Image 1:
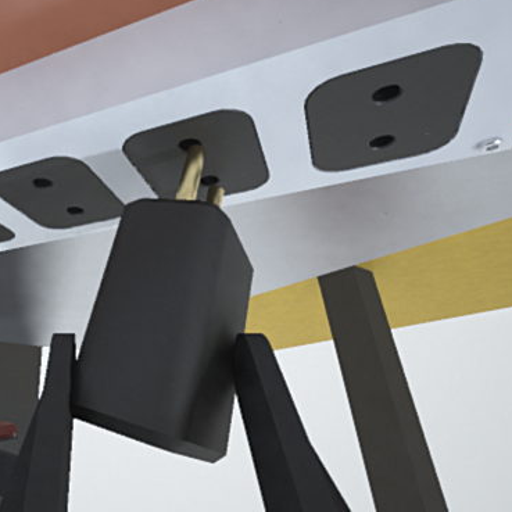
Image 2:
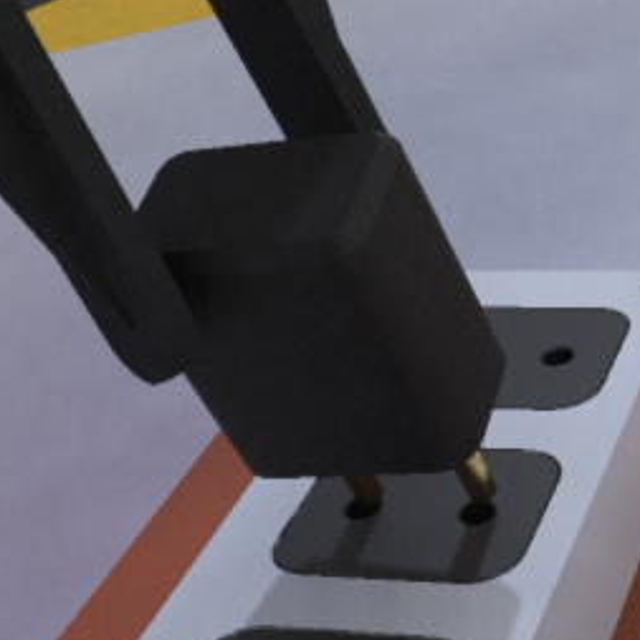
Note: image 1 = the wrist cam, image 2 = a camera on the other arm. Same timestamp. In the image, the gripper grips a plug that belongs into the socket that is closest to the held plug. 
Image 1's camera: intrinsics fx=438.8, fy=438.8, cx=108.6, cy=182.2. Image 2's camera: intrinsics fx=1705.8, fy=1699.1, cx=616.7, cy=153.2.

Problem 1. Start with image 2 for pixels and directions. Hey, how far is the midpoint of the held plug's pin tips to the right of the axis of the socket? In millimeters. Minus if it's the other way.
1.8
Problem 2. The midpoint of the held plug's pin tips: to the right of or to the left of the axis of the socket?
Right
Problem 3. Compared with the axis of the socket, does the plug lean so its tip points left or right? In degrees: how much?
Right, 11.8°
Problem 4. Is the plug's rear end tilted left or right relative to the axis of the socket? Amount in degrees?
Left, 11.8°
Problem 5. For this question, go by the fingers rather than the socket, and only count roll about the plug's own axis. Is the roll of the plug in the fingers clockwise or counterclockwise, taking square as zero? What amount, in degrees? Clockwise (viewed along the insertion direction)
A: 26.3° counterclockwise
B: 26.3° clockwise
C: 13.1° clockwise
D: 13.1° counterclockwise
A
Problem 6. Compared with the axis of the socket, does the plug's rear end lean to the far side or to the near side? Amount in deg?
Near side, 12.1°
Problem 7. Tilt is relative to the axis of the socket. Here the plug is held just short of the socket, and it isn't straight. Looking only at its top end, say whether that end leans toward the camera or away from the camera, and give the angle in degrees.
Toward the camera, 12.1°
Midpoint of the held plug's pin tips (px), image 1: [207, 169]
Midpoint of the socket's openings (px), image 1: [199, 164]
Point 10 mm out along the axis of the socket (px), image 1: [203, 197]
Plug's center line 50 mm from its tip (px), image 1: [164, 365]
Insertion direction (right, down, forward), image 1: [0.00, -0.86, 0.51]
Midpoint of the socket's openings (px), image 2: [418, 509]
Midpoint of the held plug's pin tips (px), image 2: [427, 495]
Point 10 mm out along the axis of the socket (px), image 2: [405, 456]
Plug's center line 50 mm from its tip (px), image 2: [295, 270]
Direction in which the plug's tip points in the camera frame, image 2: [0.29, 0.73, 0.62]
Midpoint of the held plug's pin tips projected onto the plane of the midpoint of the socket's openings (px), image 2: [429, 502]
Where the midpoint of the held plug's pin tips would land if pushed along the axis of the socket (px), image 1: [207, 165]
